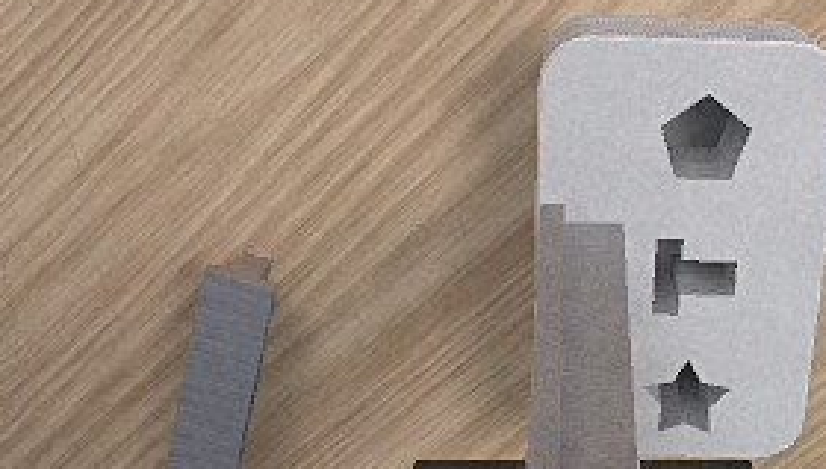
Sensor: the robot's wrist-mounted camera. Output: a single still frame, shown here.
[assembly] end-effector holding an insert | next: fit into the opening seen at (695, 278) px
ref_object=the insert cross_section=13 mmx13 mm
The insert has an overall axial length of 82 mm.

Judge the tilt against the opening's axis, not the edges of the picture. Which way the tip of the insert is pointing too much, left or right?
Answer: It points too much to the right.
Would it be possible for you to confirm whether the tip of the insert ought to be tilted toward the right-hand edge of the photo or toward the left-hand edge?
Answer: It ought to be tilted toward the left-hand edge.
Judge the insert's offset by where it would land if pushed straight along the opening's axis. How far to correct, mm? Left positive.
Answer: -17 mm
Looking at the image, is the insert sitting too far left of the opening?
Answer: Yes
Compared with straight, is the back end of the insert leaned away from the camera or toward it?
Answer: Away from the camera
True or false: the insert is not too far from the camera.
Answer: True
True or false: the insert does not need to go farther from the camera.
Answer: False
